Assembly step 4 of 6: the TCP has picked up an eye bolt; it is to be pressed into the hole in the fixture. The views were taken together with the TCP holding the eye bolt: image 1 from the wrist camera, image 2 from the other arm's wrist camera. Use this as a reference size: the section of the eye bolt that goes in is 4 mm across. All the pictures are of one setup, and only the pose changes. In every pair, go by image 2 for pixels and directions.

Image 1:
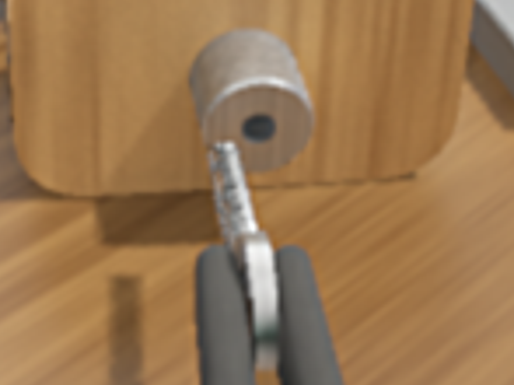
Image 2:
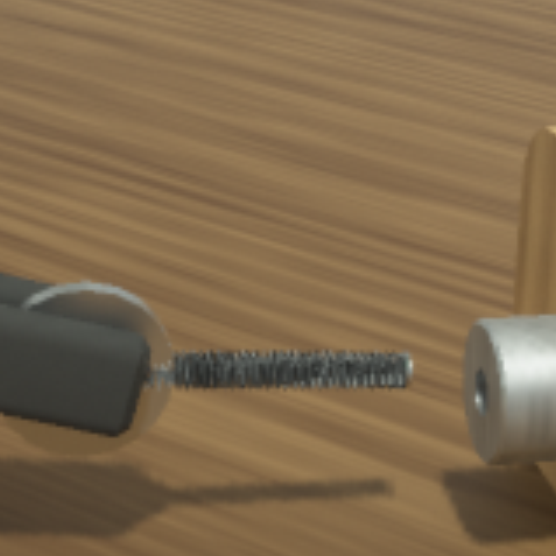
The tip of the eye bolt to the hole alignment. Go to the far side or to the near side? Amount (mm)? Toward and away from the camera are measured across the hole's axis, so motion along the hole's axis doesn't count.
Near side, 5 mm

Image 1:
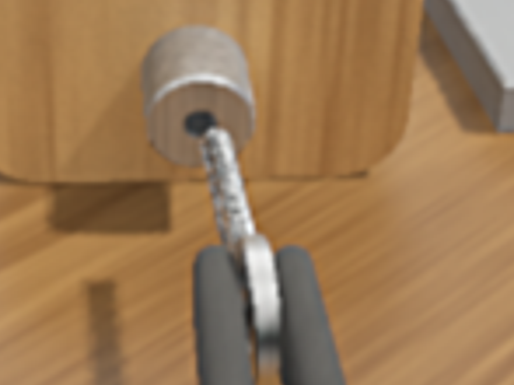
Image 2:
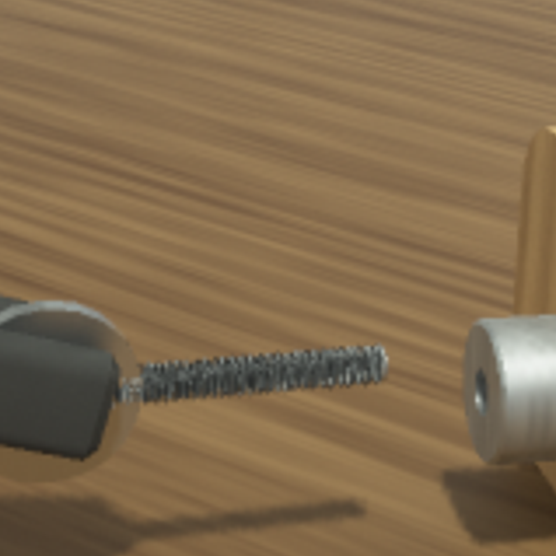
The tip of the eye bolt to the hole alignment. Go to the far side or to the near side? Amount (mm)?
Far side, 3 mm

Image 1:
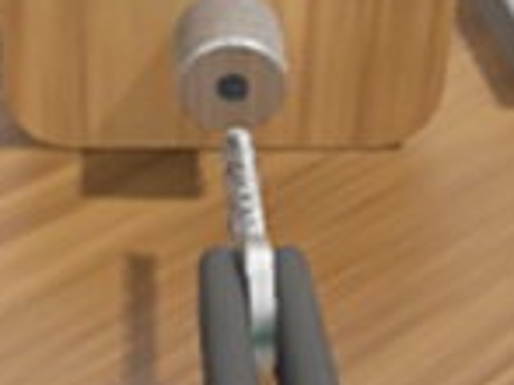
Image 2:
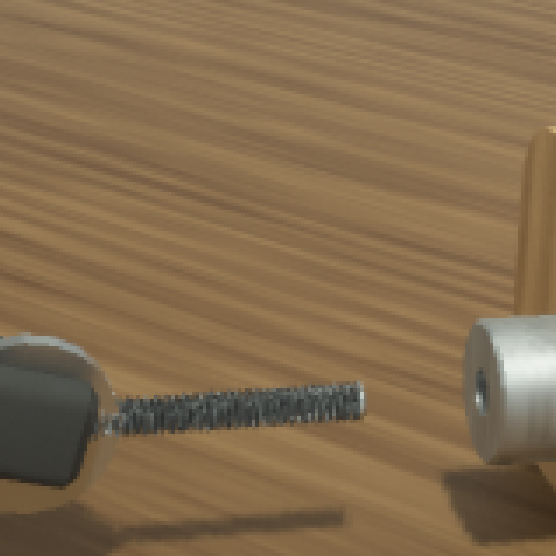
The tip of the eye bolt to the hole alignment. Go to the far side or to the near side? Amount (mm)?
0 mm

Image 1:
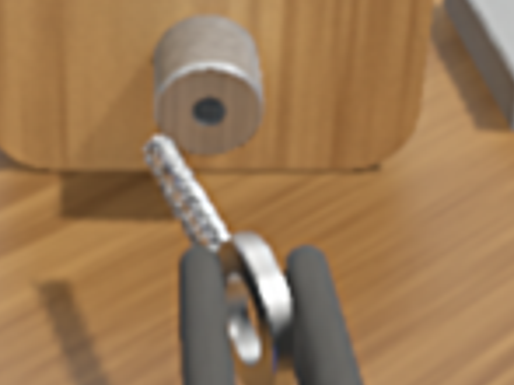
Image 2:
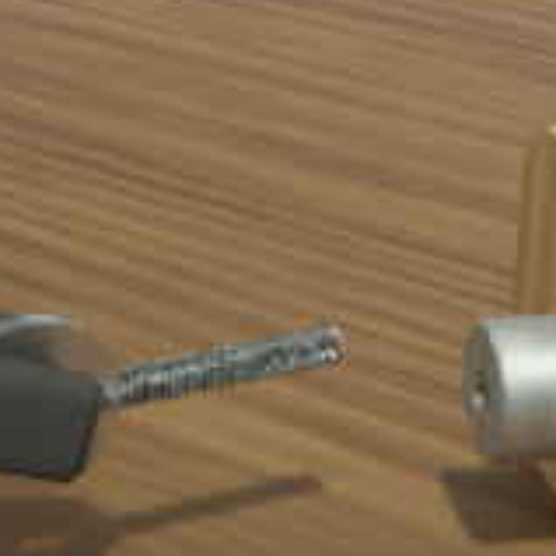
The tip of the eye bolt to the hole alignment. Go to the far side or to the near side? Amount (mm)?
Near side, 5 mm

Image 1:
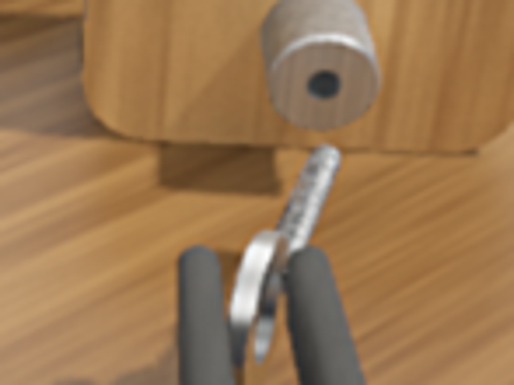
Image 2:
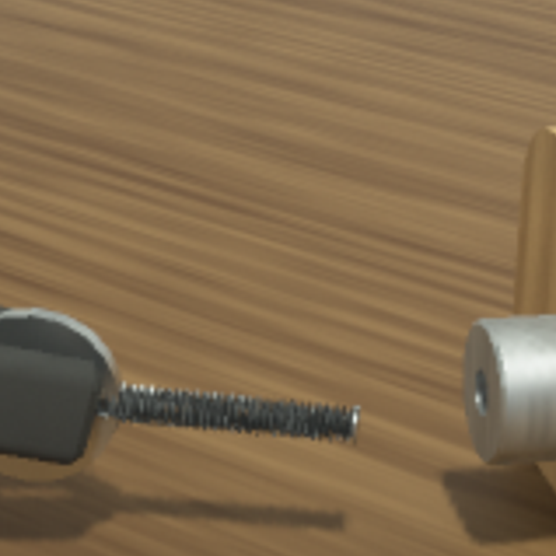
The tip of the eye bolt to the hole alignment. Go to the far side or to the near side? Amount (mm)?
Near side, 2 mm

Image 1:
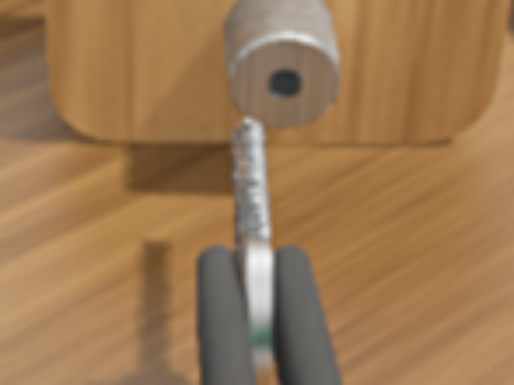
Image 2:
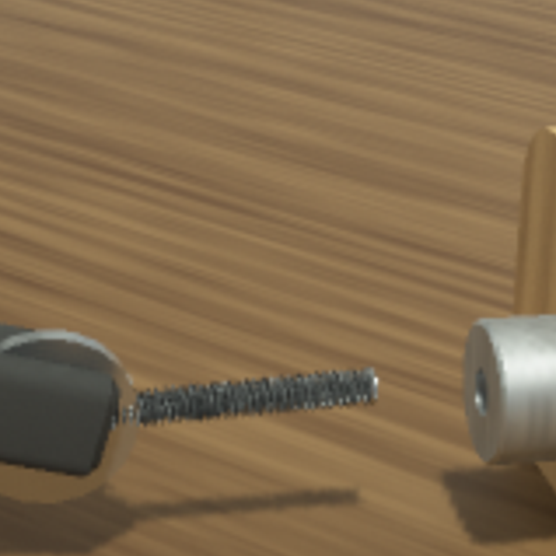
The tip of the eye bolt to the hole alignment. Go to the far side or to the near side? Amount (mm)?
Near side, 5 mm
